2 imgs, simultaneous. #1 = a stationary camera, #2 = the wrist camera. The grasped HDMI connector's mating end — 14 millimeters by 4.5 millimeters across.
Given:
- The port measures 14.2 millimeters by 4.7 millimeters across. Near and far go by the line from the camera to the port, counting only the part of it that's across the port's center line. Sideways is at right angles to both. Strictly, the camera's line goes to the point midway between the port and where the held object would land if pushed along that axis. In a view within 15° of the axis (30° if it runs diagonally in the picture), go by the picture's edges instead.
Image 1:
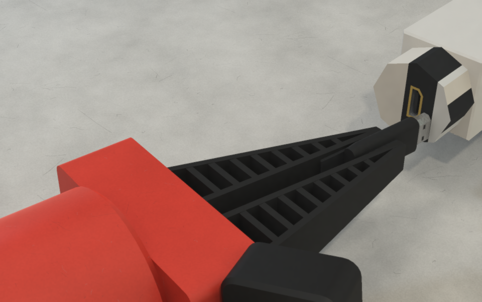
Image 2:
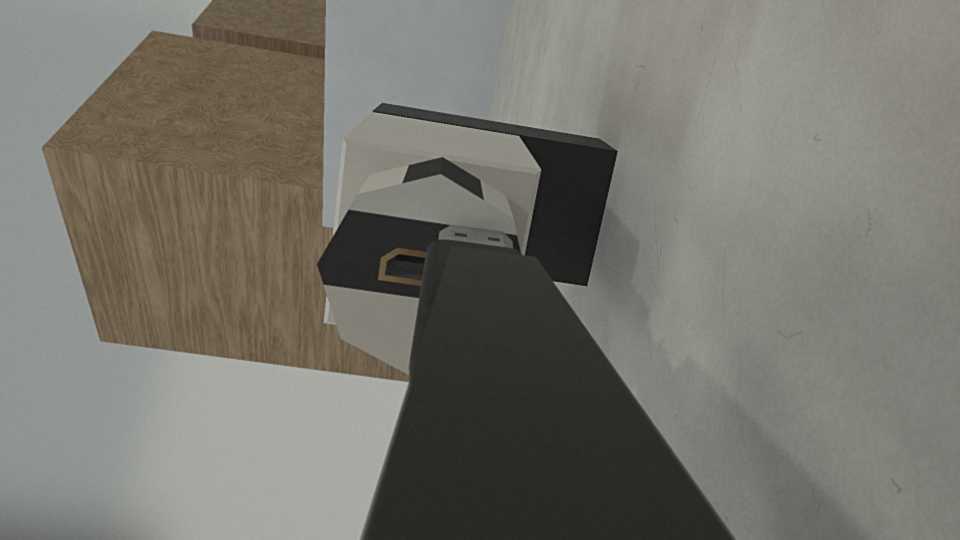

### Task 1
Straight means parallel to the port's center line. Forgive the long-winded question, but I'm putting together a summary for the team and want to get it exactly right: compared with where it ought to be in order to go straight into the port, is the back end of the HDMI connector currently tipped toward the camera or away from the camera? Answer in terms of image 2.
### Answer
Away
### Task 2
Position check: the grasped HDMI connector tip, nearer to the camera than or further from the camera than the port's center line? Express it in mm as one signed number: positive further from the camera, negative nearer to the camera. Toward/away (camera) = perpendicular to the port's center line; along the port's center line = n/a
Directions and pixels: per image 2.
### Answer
-6.7
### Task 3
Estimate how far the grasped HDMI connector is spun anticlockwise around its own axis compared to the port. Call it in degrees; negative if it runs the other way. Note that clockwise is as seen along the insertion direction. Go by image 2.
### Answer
1
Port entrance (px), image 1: (415, 103)
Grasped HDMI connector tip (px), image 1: (426, 127)
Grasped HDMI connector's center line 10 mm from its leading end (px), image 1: (411, 134)
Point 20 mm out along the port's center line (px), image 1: (389, 121)
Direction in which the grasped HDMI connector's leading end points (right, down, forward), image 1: [0.80, -0.34, 0.50]
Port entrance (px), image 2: (422, 268)
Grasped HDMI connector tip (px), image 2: (475, 238)
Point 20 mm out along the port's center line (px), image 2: (417, 306)
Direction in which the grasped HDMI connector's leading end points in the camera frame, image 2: [0.00, -0.47, 0.88]
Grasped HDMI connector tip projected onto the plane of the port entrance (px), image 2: (475, 237)
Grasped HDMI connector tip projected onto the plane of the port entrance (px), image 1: (427, 126)
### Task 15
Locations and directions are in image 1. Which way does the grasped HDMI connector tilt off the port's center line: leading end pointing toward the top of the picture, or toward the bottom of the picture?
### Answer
Down
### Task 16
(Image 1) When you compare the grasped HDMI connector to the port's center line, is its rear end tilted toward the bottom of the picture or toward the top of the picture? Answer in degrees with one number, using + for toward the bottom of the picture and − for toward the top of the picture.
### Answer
-8
